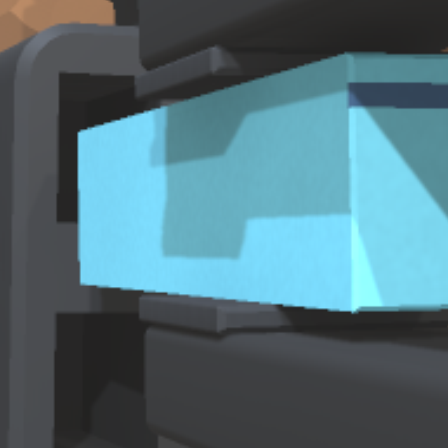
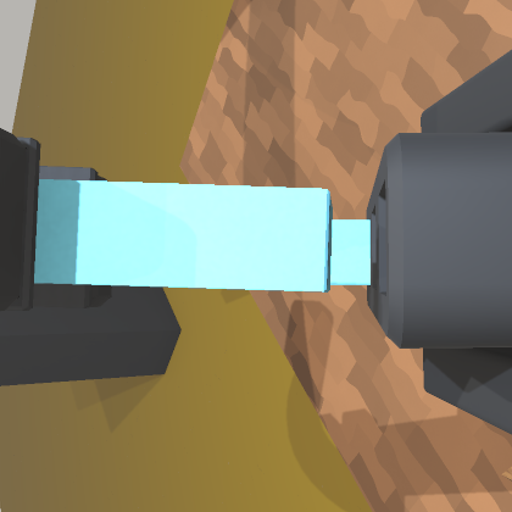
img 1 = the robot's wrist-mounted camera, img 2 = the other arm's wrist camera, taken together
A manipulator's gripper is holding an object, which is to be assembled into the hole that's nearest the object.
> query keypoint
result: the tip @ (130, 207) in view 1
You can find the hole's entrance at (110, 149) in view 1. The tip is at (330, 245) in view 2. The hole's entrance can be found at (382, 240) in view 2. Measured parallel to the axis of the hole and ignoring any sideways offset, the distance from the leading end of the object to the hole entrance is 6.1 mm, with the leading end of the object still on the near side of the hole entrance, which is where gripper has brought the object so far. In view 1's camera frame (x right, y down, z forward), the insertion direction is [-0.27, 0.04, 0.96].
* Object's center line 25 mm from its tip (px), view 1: (217, 200)
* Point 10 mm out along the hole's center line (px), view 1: (142, 142)
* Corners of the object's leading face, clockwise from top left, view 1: (76, 132), (180, 132), (182, 281), (79, 283)
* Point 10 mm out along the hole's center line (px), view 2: (294, 241)
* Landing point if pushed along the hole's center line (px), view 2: (379, 244)
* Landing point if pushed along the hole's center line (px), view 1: (110, 208)

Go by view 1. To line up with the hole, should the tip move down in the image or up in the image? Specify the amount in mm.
6.6 mm up

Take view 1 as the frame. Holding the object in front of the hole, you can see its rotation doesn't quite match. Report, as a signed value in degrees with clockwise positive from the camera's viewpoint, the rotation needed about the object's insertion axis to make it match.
+2 degrees

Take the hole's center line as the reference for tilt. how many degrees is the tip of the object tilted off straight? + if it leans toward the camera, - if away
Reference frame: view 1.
-2°

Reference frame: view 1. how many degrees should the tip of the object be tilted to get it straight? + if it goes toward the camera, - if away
+2°

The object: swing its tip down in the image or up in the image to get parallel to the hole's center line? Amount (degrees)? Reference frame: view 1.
0°
